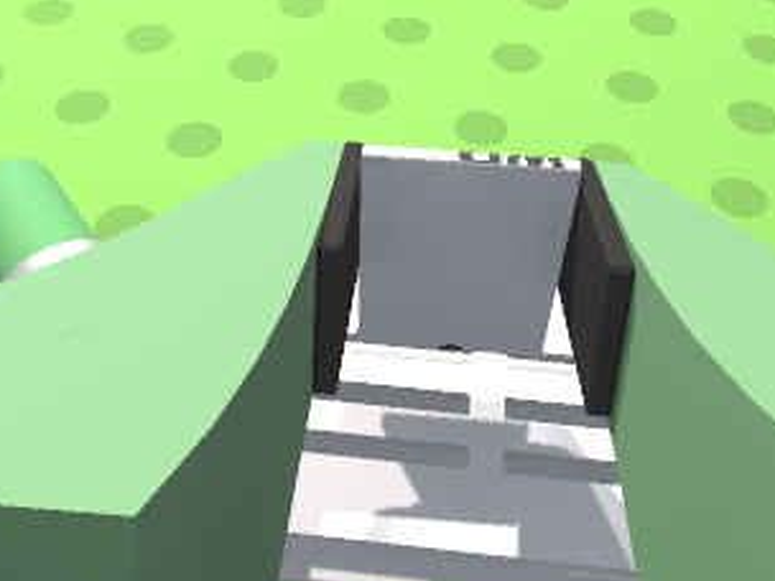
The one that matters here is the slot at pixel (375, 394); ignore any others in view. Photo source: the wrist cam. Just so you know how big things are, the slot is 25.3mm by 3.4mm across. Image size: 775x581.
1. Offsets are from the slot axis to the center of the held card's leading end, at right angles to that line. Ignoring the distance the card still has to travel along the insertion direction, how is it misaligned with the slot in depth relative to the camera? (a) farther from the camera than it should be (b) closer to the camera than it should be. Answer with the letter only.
a
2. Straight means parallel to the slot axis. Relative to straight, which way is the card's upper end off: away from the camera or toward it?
Its upper end is off away from the camera.
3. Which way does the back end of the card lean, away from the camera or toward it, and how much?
Away from the camera, 3 degrees.
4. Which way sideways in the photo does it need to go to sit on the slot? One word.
left
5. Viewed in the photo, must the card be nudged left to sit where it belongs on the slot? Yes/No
Yes
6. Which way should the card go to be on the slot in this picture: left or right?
left
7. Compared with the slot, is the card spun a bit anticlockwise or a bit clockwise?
anticlockwise
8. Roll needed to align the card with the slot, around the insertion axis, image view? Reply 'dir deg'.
cw 2
